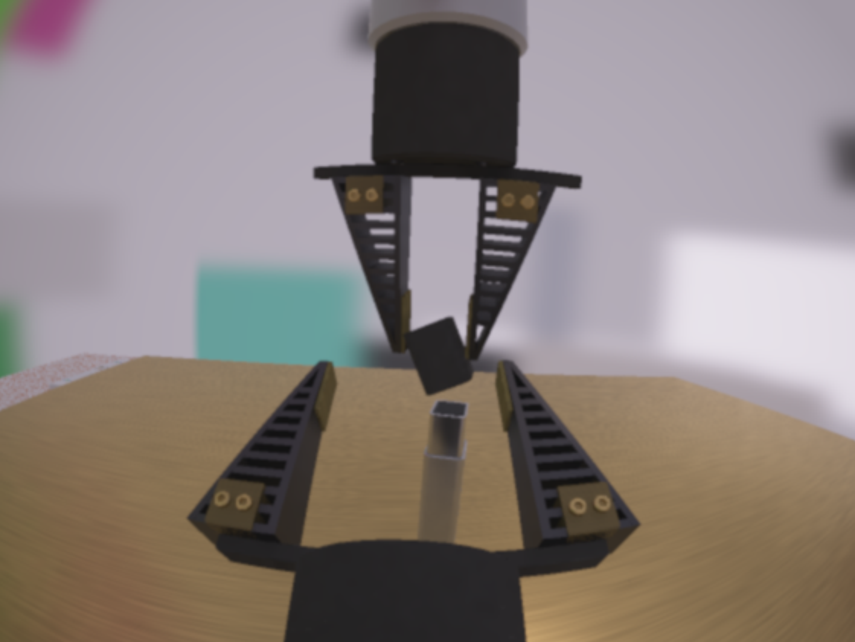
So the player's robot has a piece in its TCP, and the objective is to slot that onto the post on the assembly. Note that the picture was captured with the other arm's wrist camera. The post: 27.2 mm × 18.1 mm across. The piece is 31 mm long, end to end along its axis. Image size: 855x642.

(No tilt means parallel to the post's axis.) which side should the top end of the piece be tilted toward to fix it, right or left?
right

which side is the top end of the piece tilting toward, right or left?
left

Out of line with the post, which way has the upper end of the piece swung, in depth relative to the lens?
Away from the lens

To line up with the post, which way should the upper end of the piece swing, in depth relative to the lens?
Toward the lens
